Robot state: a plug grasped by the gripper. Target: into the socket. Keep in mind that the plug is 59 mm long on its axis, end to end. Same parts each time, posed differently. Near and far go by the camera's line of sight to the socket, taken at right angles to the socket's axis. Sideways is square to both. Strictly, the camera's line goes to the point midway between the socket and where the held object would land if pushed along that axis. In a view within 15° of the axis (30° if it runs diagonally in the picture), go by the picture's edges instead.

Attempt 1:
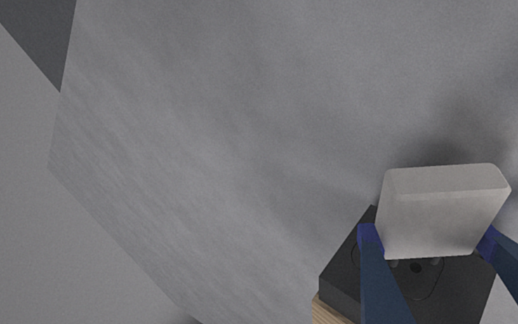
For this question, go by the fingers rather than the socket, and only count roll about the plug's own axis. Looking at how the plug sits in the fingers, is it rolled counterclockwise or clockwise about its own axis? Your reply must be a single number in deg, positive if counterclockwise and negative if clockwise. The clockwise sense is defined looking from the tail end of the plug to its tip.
0
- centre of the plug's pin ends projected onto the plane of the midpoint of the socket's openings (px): [411, 264]

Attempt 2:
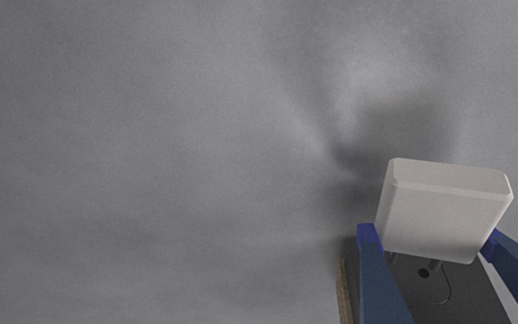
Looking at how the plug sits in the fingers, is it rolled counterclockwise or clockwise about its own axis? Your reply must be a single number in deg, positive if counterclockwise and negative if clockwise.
-14
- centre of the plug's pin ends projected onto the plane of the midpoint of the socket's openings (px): [406, 277]

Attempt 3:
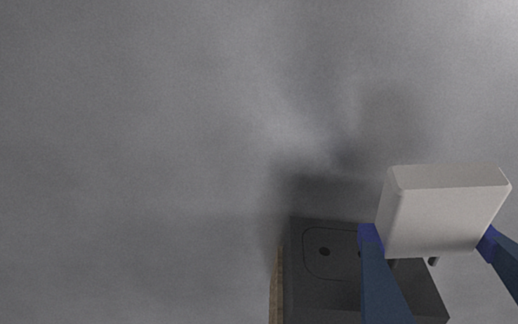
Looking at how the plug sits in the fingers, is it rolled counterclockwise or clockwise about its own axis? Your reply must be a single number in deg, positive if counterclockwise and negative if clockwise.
0
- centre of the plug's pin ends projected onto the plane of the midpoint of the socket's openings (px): [409, 267]

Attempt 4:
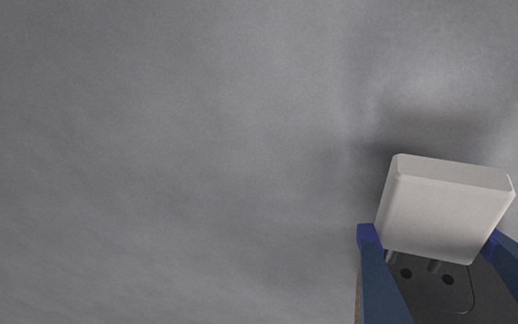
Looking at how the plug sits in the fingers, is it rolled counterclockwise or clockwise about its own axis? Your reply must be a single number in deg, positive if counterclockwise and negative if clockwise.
-15
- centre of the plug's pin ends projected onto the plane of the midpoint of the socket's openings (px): [407, 272]

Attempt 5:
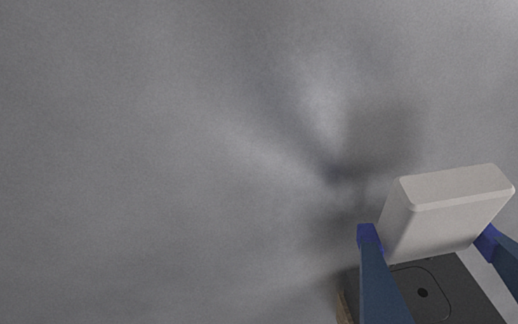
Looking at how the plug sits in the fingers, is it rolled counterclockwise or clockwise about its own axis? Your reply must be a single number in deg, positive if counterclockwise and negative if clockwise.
10
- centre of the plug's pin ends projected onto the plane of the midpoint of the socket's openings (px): [398, 293]
